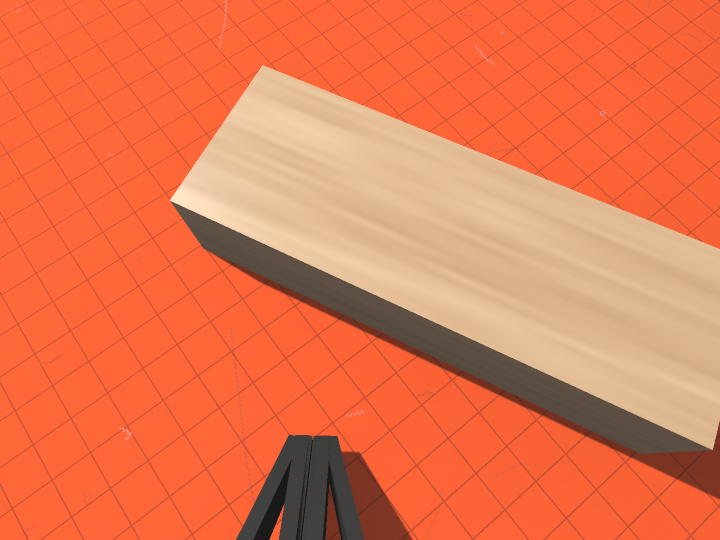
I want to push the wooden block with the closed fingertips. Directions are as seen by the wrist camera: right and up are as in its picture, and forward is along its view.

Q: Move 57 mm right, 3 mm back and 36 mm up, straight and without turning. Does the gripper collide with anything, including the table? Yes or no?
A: Yes

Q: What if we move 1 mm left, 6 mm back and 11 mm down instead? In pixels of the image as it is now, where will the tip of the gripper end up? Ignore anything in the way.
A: (306, 506)

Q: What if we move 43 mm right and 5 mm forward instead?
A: (494, 438)
